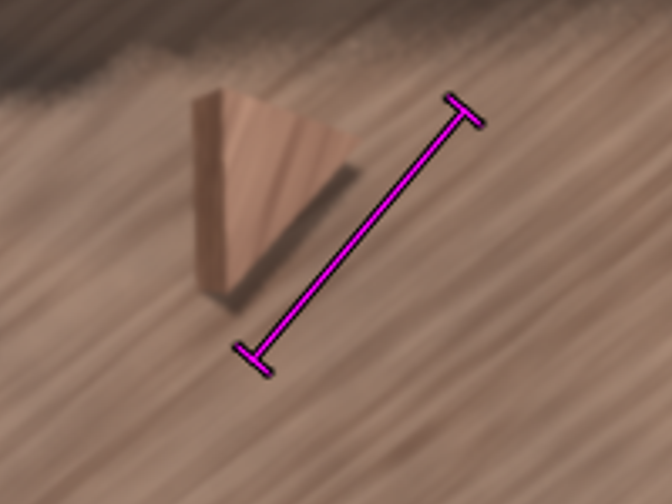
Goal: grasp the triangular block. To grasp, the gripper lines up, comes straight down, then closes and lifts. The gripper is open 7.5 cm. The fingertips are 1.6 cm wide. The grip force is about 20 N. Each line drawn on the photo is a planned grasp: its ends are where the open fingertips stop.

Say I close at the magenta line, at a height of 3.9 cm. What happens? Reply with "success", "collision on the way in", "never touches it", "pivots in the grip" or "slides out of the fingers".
never touches it
